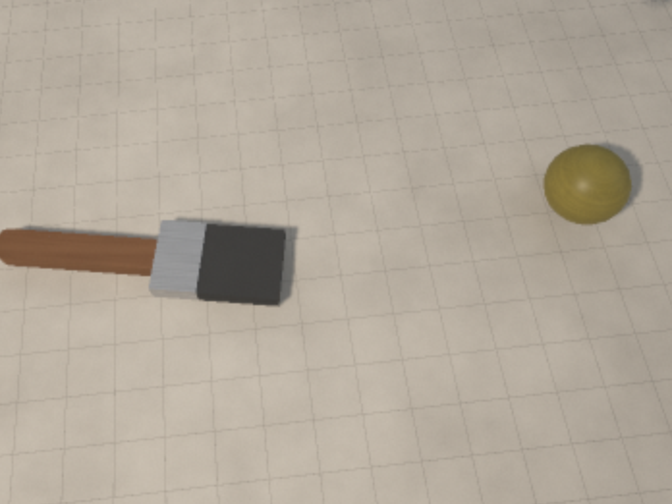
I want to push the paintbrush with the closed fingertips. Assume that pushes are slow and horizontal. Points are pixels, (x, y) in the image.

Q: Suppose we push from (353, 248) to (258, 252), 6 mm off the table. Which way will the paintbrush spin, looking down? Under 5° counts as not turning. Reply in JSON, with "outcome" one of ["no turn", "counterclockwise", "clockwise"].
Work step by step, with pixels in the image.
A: In the image, it goes mostly left.
The center of mass is at (162, 258).
The push's line passes through the center of mass.
Pushing left, through the center of mass, slides it with almost no turn.
Answer: {"outcome": "no turn"}
